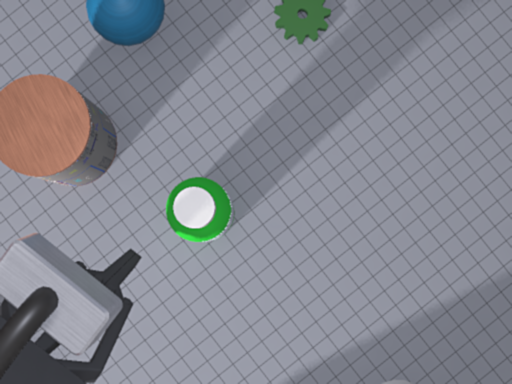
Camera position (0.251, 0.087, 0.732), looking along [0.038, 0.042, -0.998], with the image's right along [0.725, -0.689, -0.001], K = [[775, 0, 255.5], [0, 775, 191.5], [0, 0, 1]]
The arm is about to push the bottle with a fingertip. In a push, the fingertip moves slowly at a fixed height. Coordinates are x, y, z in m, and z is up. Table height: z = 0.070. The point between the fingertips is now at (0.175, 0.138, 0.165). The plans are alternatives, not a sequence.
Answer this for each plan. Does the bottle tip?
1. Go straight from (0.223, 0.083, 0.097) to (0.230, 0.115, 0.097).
No
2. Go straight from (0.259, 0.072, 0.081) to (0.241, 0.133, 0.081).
No
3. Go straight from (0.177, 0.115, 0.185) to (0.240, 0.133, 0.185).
Yes
